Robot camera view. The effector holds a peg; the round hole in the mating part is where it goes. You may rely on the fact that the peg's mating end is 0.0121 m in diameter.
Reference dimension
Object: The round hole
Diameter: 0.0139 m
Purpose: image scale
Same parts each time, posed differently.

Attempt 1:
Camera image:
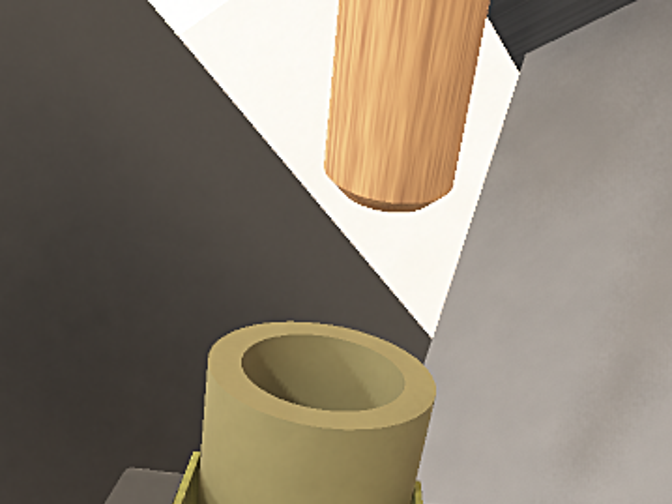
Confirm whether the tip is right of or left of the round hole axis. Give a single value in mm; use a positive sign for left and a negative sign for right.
-2.9
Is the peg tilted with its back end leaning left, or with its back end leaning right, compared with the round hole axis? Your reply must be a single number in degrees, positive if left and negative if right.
2
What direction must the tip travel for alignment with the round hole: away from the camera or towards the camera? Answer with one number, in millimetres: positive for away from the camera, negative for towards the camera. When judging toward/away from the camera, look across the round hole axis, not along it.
-15.6

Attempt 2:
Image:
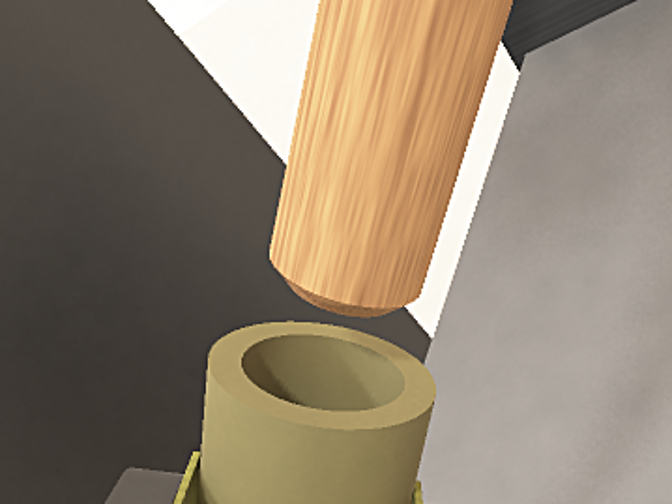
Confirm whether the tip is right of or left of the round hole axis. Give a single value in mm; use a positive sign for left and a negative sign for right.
-0.4
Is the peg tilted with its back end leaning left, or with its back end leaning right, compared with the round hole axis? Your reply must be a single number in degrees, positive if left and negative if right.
-5
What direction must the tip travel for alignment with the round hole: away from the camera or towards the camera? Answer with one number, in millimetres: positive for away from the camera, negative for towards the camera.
1.6

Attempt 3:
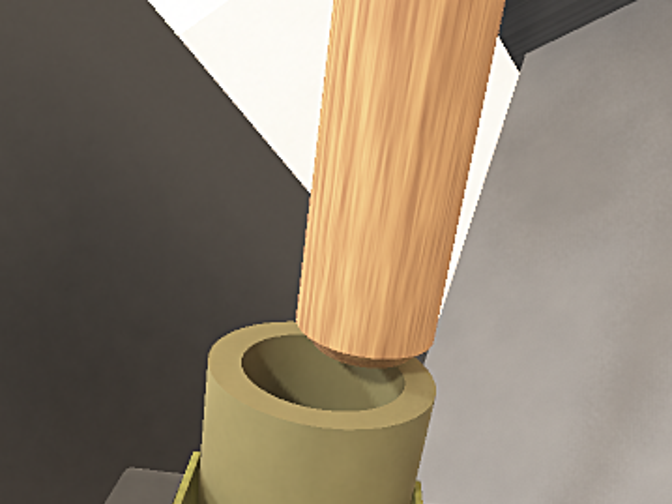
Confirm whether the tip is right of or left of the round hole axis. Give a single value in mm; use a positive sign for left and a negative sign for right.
-2.9
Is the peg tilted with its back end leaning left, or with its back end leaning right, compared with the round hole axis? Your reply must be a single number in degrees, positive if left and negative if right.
1
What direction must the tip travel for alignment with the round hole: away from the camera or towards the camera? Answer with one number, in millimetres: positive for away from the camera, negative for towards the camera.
-3.5

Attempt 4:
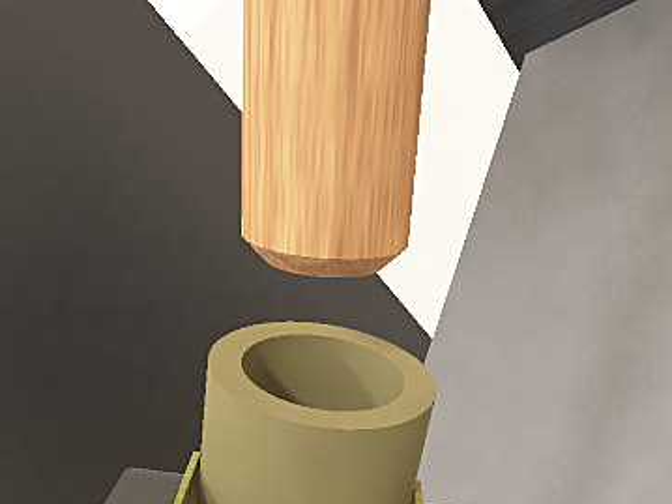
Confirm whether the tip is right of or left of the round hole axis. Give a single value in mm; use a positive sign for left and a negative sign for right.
1.2
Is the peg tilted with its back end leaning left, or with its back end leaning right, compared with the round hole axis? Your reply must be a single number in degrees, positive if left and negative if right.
5
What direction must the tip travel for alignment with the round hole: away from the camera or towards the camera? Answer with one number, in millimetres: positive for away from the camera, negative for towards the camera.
4.5

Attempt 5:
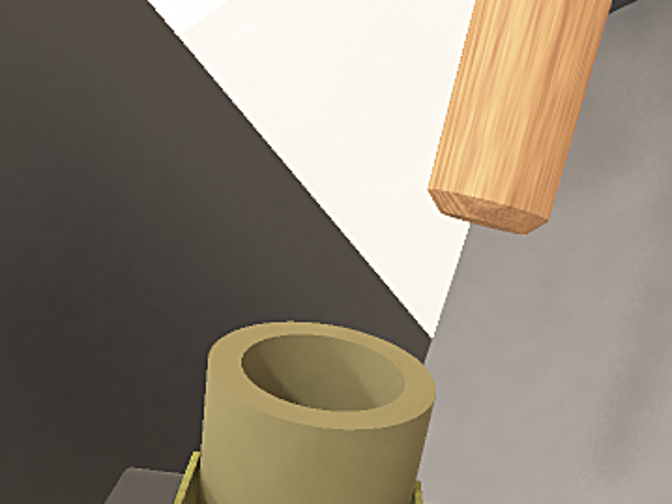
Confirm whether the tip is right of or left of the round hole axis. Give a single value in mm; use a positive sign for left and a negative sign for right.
-11.4
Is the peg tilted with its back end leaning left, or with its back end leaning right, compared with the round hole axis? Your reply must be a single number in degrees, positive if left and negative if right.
-3
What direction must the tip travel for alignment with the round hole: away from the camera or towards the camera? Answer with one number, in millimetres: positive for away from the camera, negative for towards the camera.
-17.5

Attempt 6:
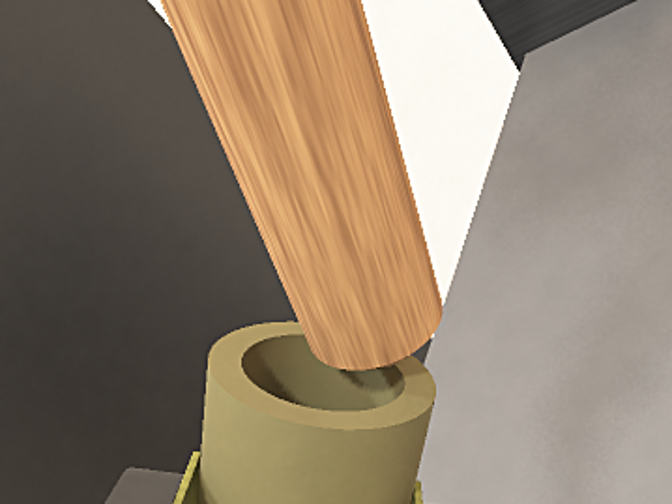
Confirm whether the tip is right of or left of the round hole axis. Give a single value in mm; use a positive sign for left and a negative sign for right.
-4.2
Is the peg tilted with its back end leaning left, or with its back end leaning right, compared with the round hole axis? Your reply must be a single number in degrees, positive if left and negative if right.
24
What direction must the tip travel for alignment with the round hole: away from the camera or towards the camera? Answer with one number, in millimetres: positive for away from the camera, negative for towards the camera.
-4.0

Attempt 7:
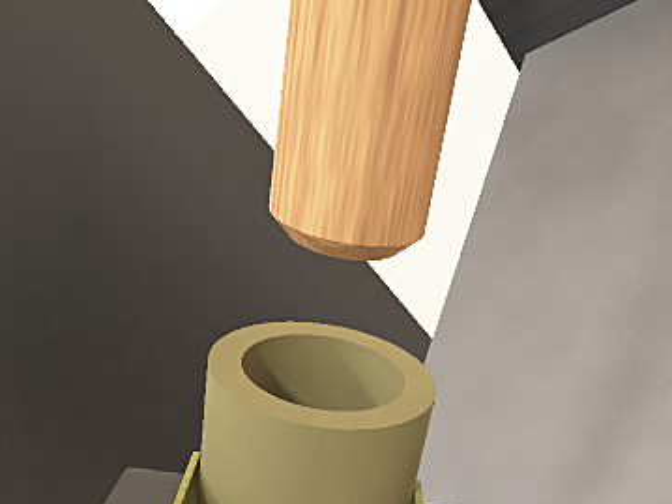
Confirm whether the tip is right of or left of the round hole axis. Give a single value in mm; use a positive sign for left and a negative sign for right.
0.0
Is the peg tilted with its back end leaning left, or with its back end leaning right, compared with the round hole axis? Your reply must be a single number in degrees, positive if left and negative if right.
0
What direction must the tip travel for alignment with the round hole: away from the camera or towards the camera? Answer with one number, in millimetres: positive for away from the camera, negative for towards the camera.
0.0
